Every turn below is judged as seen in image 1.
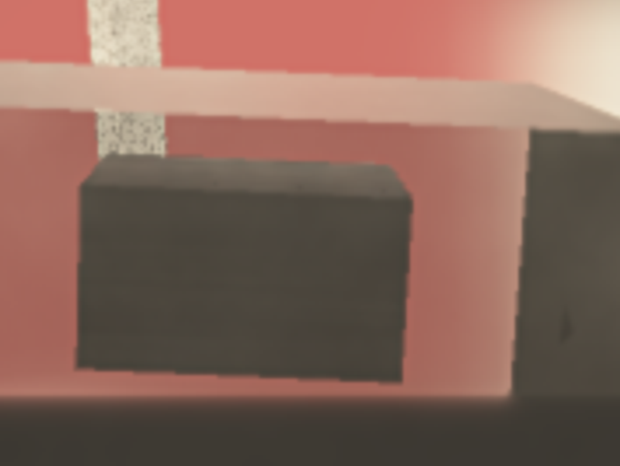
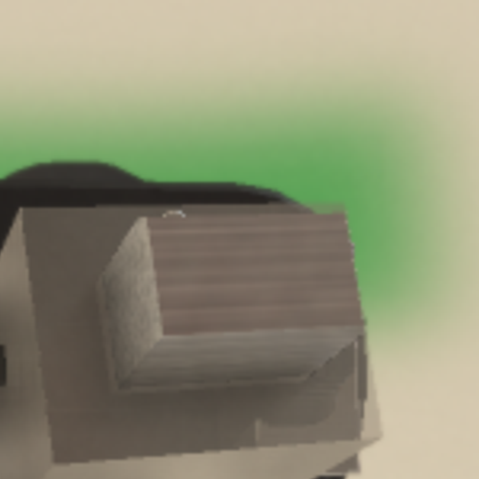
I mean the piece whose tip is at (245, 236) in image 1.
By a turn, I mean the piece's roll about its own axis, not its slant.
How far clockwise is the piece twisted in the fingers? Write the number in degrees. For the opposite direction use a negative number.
+2
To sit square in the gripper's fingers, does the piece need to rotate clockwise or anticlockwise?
Anticlockwise
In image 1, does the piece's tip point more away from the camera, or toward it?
Away
